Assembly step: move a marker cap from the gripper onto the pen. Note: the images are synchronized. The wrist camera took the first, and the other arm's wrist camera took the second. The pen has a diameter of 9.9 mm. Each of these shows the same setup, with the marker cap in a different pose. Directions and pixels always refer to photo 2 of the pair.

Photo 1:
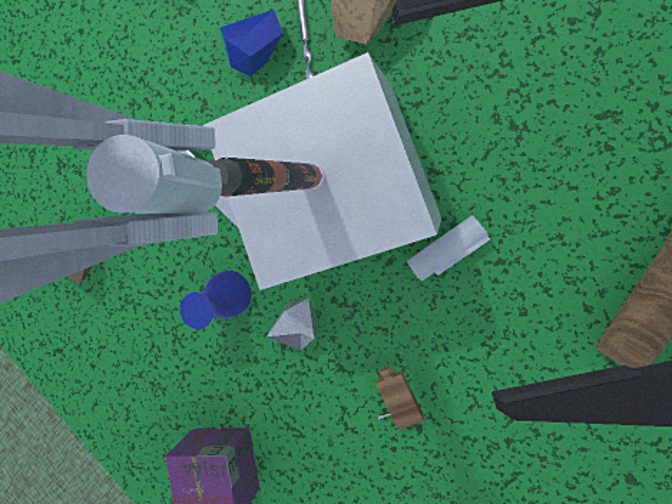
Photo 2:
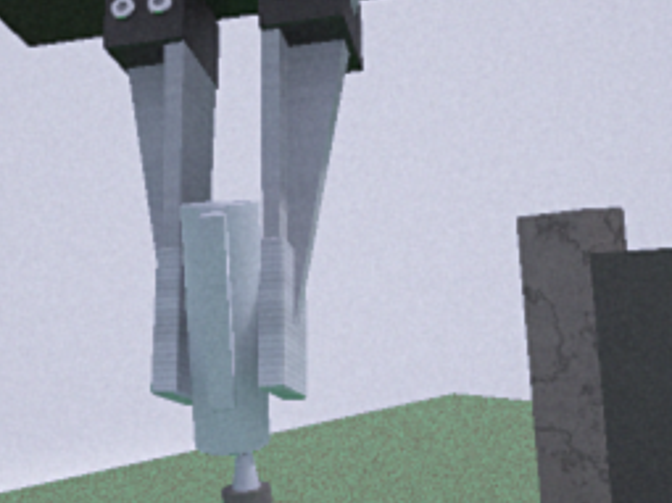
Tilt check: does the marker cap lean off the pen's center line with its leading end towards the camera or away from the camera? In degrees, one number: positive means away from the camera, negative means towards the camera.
9
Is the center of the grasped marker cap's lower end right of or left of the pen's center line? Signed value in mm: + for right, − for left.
-1.9
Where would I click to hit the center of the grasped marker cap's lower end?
[232, 442]
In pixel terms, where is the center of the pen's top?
[243, 453]

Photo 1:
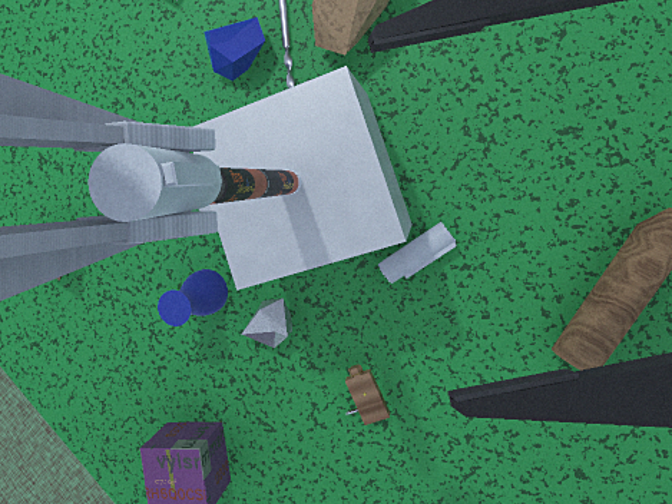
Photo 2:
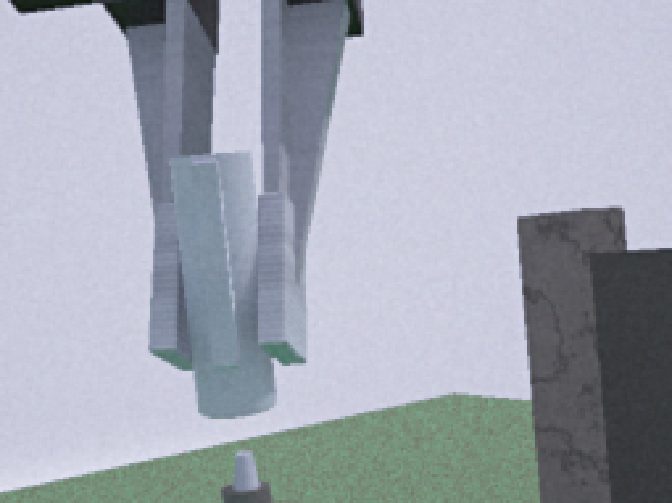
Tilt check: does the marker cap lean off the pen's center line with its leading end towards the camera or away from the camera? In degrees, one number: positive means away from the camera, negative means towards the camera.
6
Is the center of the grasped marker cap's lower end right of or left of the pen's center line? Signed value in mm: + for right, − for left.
-0.4
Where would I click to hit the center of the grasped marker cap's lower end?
[237, 407]
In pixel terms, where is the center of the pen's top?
[243, 453]

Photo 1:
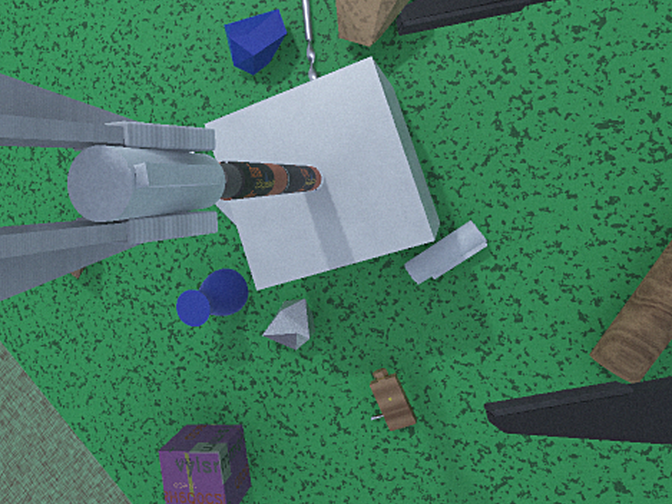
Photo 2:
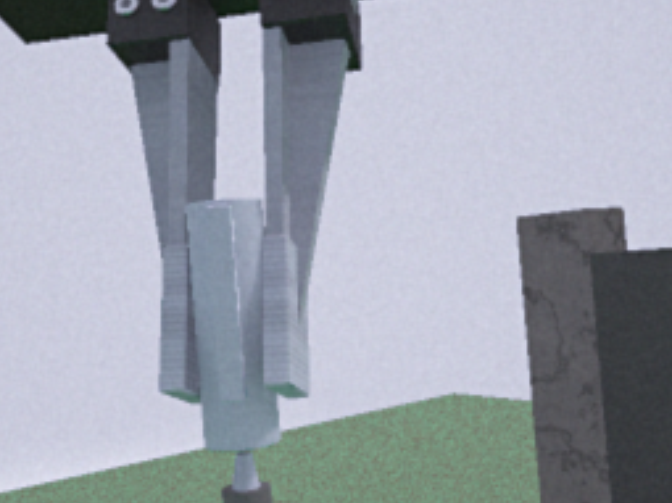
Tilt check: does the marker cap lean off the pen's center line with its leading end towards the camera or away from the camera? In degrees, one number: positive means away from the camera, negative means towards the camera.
0
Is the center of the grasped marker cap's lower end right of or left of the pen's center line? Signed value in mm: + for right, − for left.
0.0
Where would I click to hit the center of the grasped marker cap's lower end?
[242, 443]
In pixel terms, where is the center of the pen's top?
[243, 453]

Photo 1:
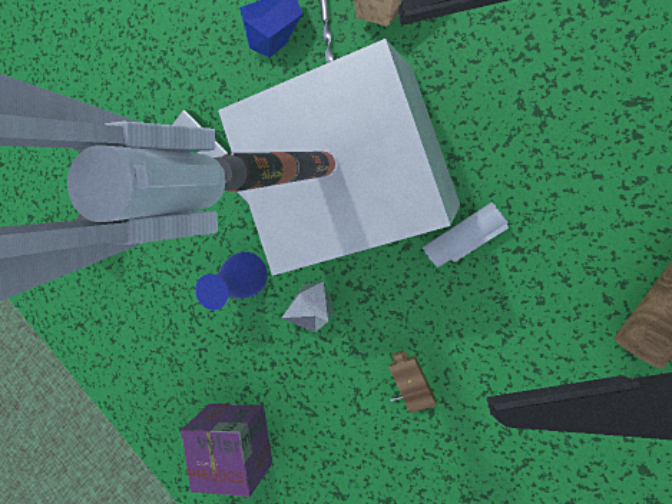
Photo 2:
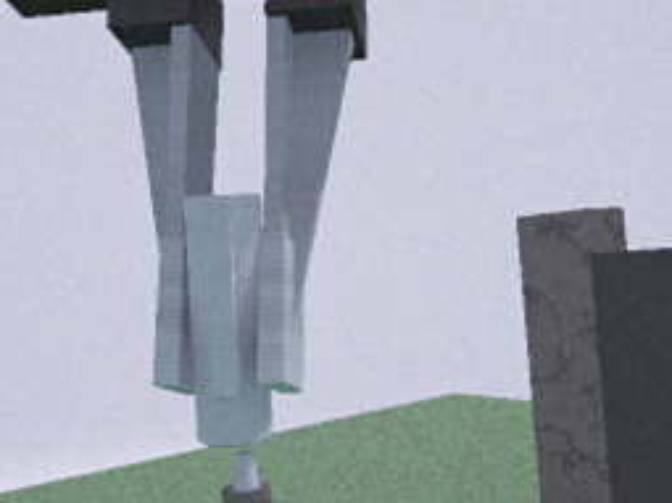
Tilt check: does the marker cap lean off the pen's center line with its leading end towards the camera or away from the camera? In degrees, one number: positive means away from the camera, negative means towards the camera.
3
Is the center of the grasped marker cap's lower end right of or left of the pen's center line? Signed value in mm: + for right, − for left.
-1.3
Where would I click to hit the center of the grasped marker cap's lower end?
[235, 437]
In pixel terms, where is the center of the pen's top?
[243, 453]

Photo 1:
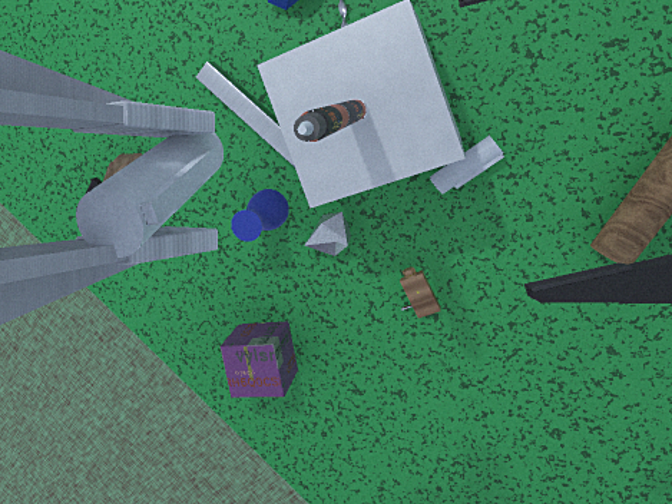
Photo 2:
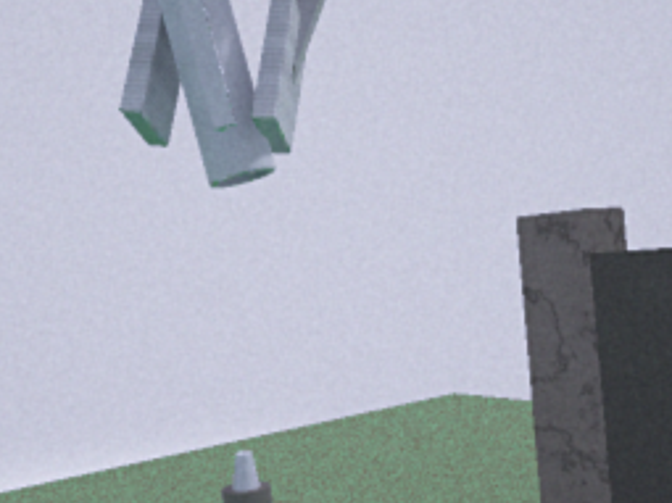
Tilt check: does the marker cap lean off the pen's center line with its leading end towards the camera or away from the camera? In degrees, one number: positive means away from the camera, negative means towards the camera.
-3
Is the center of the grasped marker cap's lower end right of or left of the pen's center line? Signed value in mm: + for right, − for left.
4.0
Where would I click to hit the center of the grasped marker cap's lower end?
[243, 178]
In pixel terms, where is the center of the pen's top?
[243, 453]

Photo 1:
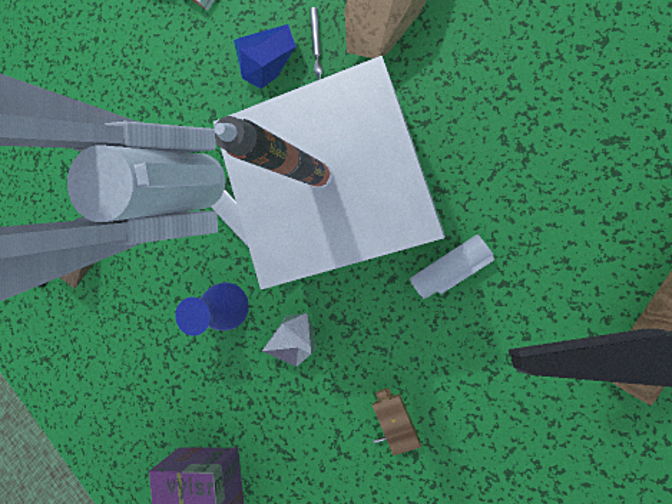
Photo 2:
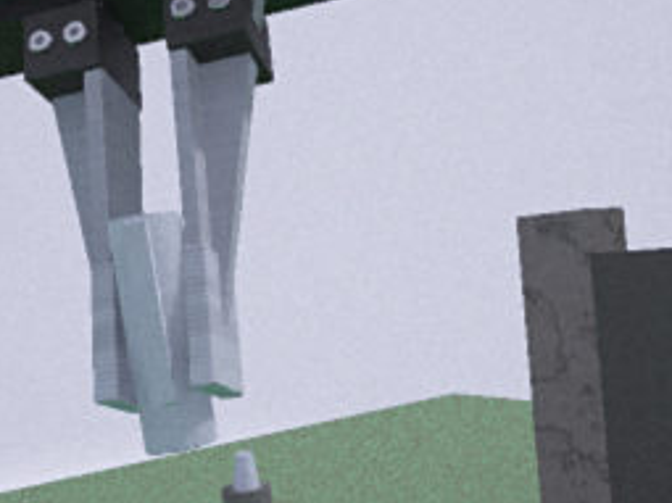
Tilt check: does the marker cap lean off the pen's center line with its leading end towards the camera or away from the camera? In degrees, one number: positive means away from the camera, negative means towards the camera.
-2
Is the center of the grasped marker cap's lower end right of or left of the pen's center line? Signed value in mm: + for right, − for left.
-11.2
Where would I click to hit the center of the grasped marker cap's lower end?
[182, 445]
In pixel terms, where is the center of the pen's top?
[243, 453]
